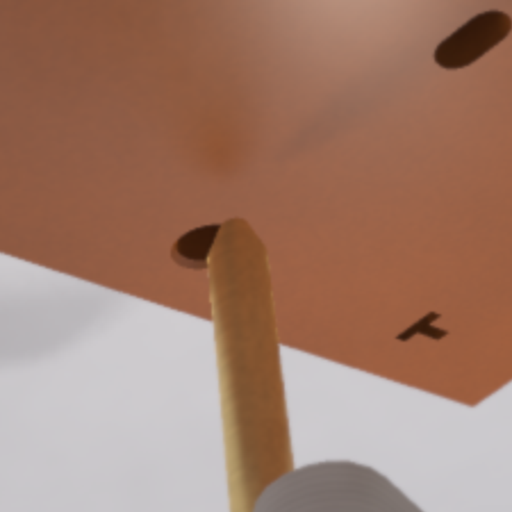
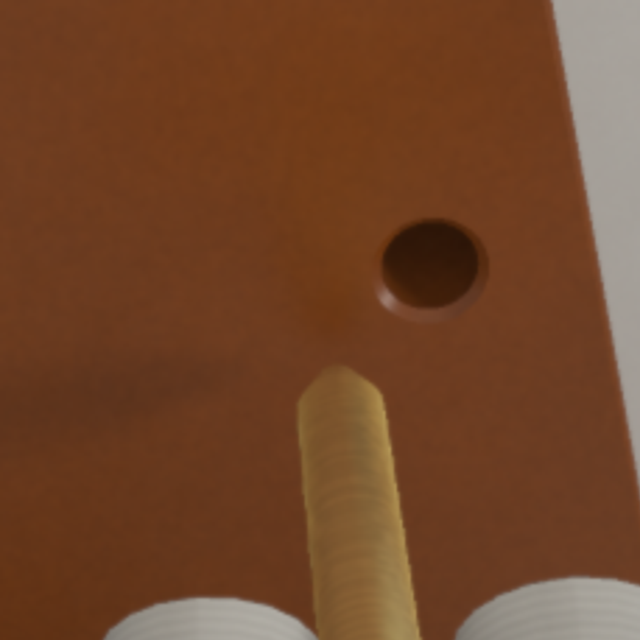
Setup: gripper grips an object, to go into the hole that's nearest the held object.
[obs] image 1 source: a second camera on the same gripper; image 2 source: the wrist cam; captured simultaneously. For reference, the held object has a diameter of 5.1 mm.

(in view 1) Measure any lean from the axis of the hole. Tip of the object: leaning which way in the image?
Right

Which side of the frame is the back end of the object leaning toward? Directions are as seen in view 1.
Left

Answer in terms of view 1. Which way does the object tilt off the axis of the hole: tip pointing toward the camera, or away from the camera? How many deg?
toward, 1°

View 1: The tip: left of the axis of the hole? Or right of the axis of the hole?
right

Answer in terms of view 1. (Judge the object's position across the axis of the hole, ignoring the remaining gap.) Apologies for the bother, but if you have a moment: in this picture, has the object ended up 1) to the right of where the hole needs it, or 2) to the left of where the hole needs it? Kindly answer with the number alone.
1

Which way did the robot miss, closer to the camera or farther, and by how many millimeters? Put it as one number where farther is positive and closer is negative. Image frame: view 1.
-7.2 mm

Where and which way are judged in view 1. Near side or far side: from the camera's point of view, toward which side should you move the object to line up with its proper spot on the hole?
Far side
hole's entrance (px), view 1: [208, 247]
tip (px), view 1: [234, 225]
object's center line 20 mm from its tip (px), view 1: [257, 444]
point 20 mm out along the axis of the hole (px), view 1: [239, 449]
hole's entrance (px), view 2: [430, 271]
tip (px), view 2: [336, 382]
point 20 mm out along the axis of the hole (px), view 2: [449, 476]
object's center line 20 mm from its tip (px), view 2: [364, 602]
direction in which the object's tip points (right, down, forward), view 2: [-0.05, -0.70, 0.71]
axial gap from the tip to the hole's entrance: 3.3 mm
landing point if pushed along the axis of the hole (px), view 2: [336, 351]
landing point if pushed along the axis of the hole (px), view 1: [228, 195]
